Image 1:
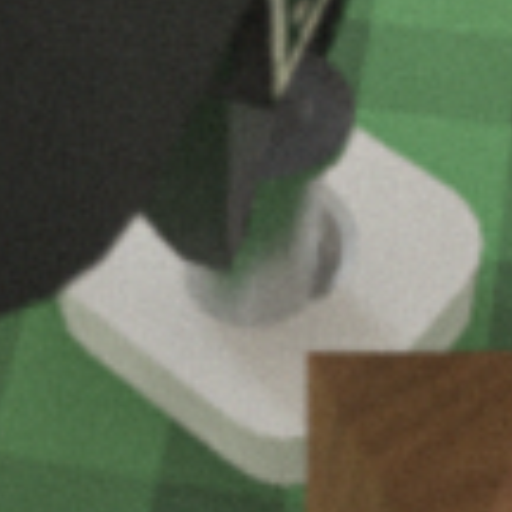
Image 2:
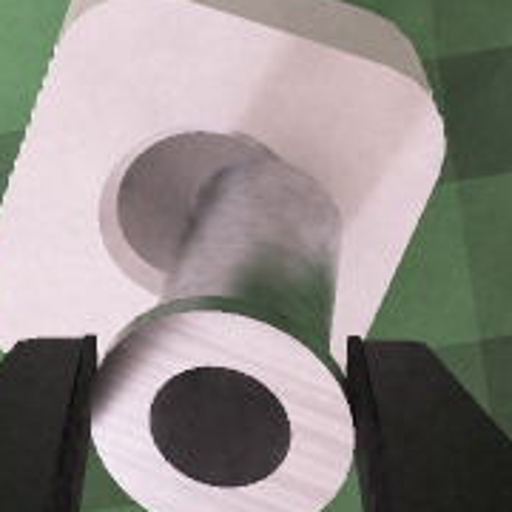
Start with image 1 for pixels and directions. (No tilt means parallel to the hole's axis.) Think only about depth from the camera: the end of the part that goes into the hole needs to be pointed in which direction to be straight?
Away from the camera
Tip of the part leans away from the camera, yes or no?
No
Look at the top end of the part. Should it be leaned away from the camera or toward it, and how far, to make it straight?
Toward the camera, 8 degrees
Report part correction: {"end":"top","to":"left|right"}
{"end":"top","to":"left"}
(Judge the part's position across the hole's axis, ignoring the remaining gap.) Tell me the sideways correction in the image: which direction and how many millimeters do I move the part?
Right, 3 mm
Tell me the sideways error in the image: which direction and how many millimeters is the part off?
Left, 3 mm
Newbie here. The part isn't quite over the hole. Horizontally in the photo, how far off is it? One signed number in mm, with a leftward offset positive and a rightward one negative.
+3 mm
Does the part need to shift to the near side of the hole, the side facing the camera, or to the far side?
far
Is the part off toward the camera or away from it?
toward
